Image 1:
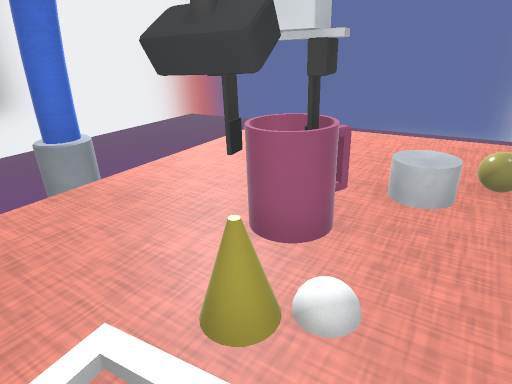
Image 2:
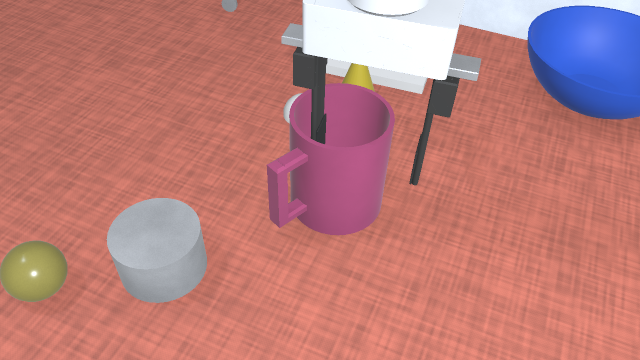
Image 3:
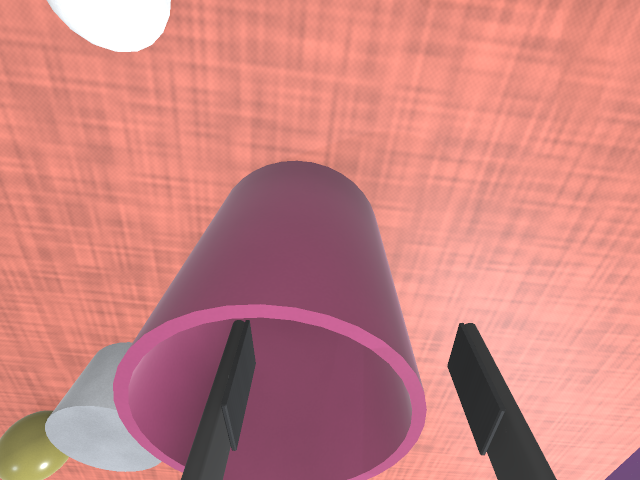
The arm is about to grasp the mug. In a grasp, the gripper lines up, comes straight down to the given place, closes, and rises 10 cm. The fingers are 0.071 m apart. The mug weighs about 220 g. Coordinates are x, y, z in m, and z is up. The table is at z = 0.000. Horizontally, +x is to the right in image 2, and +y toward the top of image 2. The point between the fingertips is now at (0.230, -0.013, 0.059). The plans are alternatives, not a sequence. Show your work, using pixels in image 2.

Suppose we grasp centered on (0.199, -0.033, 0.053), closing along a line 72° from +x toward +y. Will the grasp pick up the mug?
Open fingertips: (310, 221) and (338, 155)
Their height above the table: 0.053 m
Way in: clear.
The fingers overlap it by 0.040 m from their tips.
Width at the pads: 0.004 m
Once gripped, the pads press on it about 10° from head-on.
Weight: about 220 g
Center of mass: (332, 169), 0.031 m horizontally from the middle of where it's gripped
The pads can hold that.
Answer: Yes.

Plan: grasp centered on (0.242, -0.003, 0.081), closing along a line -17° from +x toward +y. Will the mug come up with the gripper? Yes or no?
Open fingertips: (337, 123) and (430, 143)
Their height above the table: 0.081 m
Way in: clear.
The fingers overlap it by 0.012 m from their tips.
Width at the pads: 0.007 m
Once gripped, the pads press on it about 10° from head-on.
Weight: about 220 g
Center of mass: (332, 169), 0.041 m horizontally from the middle of where it's gripped
The pads can hold that.
Answer: Yes
